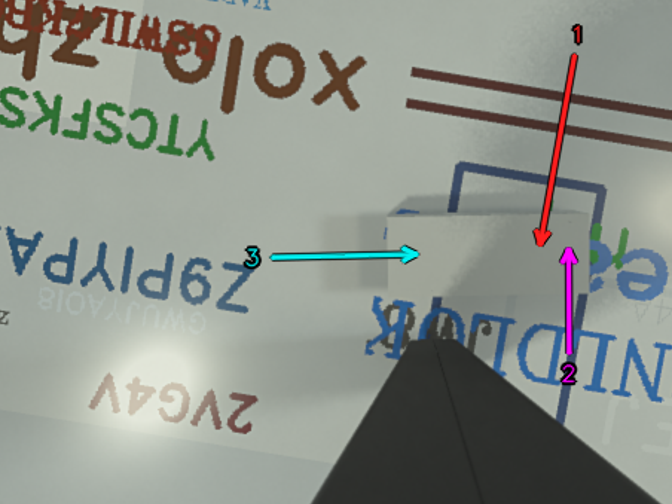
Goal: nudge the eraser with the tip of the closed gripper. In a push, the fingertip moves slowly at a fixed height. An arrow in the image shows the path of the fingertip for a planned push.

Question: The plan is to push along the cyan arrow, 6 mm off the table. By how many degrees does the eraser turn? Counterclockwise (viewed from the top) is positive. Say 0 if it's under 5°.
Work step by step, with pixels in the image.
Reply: The push goes from (272, 257) to (415, 254).
In the image, it goes mostly right.
The center of mass is at (484, 252).
The push's line passes through the center of mass.
Pushing right, through the center of mass, slides it with almost no turn.
Answer: 0
